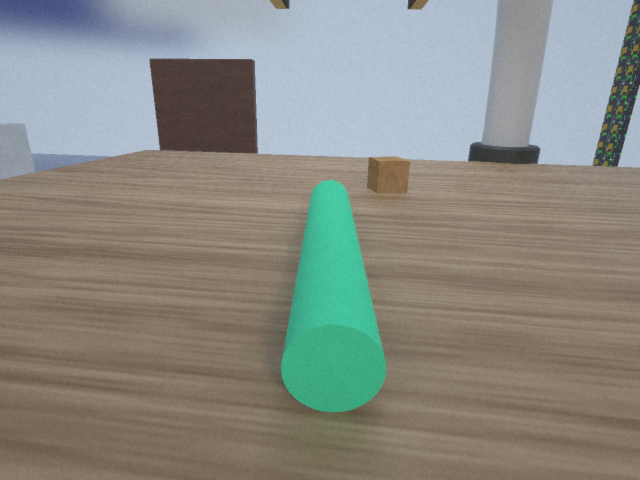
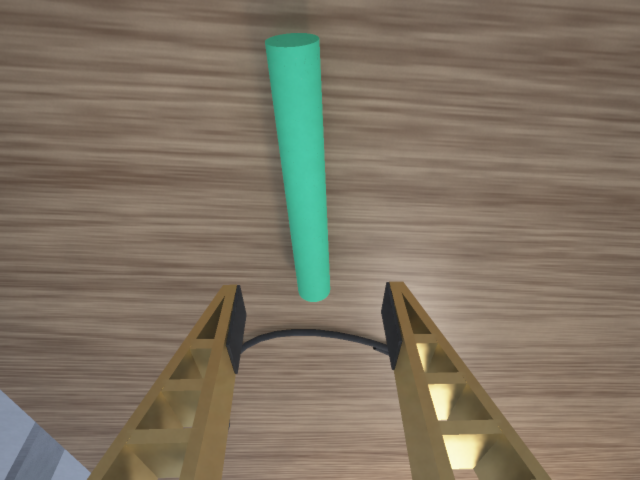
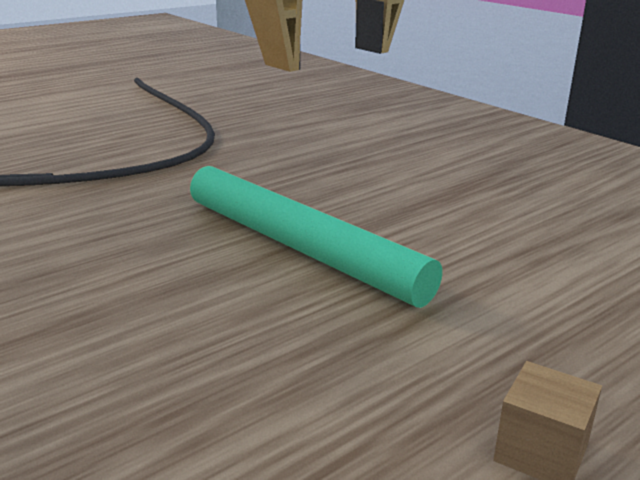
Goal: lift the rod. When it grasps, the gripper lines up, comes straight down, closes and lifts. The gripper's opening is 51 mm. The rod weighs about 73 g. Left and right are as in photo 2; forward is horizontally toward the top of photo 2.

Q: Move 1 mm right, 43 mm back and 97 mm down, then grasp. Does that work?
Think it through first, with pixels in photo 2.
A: Open fingertips: [274, 223] and [354, 222]
Their height above the table: 12 mm
Way in: clear.
The fingers overlap it by 12 mm from their tips.
Width at the pads: 25 mm
Once gripped, the pads press on it about 5° from head-on.
Weight: about 73 g
Center of mass: [306, 196], 20 mm horizontally from the middle of where it's gripped
The pads can hold that.
Answer: Yes.

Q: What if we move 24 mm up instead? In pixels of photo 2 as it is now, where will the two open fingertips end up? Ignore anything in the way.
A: [233, 360] and [395, 356]

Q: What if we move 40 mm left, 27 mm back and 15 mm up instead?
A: [141, 378] and [276, 375]

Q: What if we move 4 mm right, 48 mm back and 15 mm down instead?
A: [268, 338] and [374, 336]

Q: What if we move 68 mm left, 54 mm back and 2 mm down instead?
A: [114, 373] and [224, 370]

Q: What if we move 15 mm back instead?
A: [249, 324] and [379, 321]

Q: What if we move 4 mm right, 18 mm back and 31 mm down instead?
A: [267, 272] and [378, 270]

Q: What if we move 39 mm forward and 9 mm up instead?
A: [219, 233] and [404, 230]

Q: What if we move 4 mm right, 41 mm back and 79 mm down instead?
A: [276, 239] and [360, 238]
